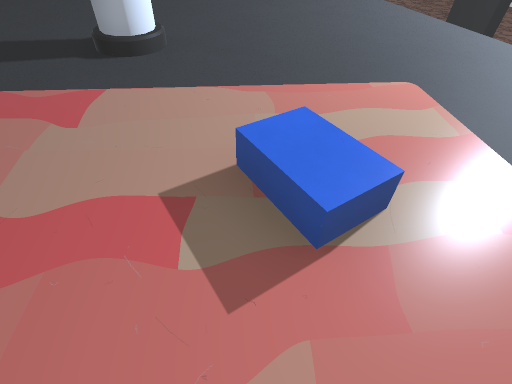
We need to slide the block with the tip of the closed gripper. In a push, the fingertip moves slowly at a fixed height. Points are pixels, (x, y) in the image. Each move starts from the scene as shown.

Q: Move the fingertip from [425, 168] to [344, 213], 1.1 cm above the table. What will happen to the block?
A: It slides, and turns clockwise by about 35° (seen from above).

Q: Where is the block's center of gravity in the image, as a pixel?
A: [309, 167]

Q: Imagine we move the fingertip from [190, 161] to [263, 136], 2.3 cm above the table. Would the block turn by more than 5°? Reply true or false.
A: true

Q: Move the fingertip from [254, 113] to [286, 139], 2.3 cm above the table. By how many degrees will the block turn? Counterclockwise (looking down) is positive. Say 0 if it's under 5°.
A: 0

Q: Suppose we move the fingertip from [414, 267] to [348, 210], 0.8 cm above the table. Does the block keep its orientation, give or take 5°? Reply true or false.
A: true

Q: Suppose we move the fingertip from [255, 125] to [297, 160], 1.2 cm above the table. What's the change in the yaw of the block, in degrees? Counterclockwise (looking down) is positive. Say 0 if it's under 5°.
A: 0
